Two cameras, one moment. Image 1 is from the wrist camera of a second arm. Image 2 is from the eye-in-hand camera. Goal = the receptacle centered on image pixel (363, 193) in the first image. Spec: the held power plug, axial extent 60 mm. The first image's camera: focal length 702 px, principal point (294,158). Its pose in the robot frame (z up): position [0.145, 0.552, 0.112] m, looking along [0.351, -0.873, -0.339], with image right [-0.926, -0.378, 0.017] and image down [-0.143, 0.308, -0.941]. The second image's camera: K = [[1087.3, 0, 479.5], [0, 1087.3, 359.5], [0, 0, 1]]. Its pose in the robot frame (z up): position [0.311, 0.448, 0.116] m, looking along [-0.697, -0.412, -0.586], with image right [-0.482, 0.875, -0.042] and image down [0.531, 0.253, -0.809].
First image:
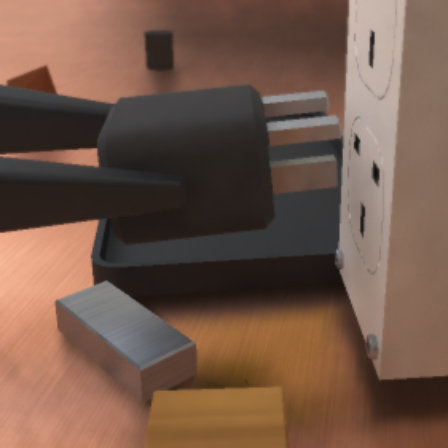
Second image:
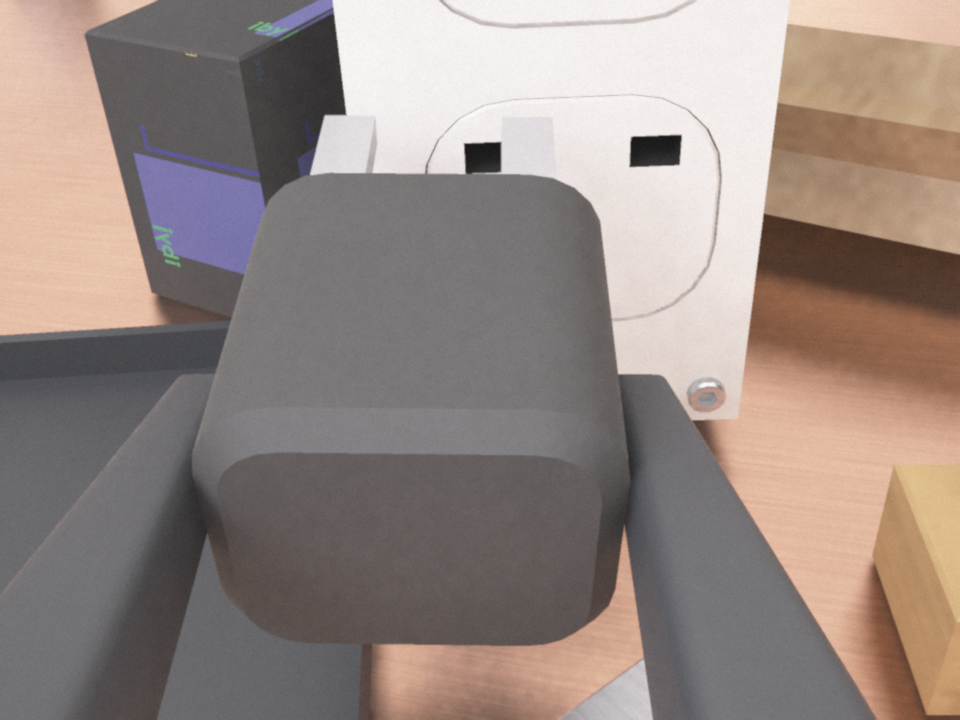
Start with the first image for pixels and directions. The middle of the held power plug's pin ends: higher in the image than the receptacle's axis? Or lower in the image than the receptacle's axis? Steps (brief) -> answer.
Tip at (335,145), receptacle at (363,193)
Gap along the axis ≈ 4.5 mm
Pushed straight in, it lands at (351,145)
Its miss has a component of 48.2 px up in the image
Scale that way ≈ 3.79 px/mm
Offset = 48.2 / 3.79 = 12.7 mm
Answer: Higher
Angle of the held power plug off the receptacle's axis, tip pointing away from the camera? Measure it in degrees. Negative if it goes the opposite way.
-3
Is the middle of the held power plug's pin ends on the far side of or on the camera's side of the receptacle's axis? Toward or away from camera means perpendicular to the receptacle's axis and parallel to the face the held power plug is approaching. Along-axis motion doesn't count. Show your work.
The first image: tip at (335,145), receptacle at (363,193)
The second image: tip at (441,192), receptacle at (572,217)
Let g be the gap along the axis, d the offset away from the first image's camera, and s the offset downward in the first image
s ≈ -12.7 mm
In the first image it looks 7.3 mm out along the axis: 0.98 g + 0.21 d + 0.01 s = 7.3
In the second image it looks -16.5 mm across the axis (right is positive): -0.97 d + 0.23 s = -16.5
Solving: g = 4.6 mm, d = 14.0 mm
Answer: Far side
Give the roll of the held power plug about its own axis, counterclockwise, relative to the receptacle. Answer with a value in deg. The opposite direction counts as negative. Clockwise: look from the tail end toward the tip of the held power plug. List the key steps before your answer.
Across its tip, its midline runs from (333,105) to (337,183)
Matched to the receptacle, that would run from (332,105) to (338,184)
So it's rolled about 2° clockwise
Answer: -2
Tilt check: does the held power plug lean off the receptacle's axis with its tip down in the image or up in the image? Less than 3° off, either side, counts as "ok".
Up
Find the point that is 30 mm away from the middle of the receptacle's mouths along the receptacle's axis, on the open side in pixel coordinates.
(245,196)
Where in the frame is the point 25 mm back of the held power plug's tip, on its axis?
(244,155)
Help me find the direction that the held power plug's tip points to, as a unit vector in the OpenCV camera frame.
[0.99, -0.11, 0.06]
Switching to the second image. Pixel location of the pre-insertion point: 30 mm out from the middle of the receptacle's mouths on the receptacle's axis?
(590,342)
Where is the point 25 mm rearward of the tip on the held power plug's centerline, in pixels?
(431,313)
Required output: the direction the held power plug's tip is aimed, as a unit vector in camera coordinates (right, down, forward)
[0.02, -0.67, 0.75]
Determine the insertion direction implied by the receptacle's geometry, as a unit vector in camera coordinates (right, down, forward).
[0.00, -0.59, 0.81]
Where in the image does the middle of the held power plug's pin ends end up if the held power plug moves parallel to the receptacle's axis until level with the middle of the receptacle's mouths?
(441,177)
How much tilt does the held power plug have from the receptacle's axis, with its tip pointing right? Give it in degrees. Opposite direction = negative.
1
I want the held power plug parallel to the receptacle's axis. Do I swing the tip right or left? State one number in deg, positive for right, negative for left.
-1
